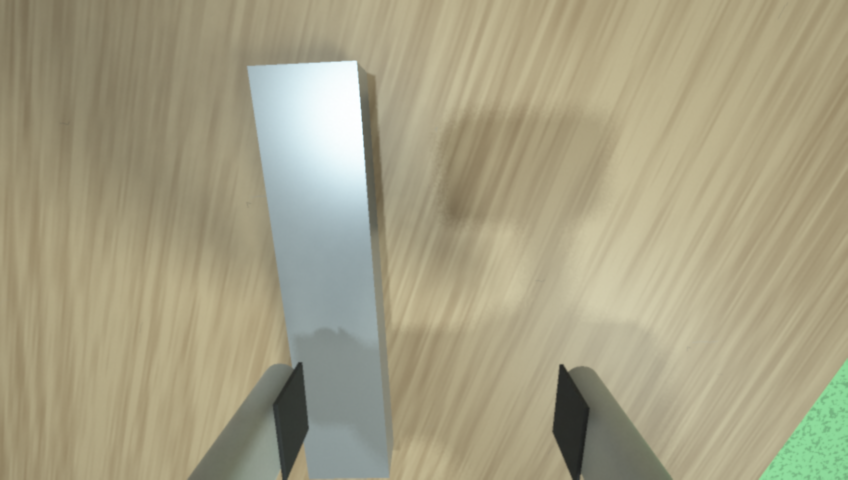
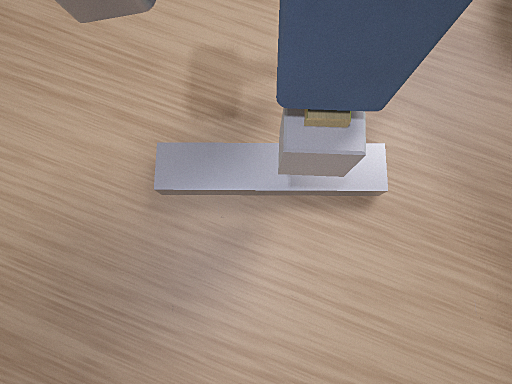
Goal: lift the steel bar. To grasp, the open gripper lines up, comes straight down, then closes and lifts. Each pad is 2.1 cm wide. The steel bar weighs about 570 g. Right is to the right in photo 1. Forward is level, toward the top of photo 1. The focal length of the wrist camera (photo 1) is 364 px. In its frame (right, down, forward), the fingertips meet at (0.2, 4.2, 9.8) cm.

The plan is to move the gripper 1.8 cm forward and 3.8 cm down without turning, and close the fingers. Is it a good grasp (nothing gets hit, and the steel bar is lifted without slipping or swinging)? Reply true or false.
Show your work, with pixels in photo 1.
Open fingertips: (336, 281) and (524, 282)
Their height above the table: 0.5 cm
Way in: a finger hits the steel bar at (326, 323).
Answer: false

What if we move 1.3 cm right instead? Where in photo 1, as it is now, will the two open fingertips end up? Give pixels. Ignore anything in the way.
(352, 396) and (603, 399)
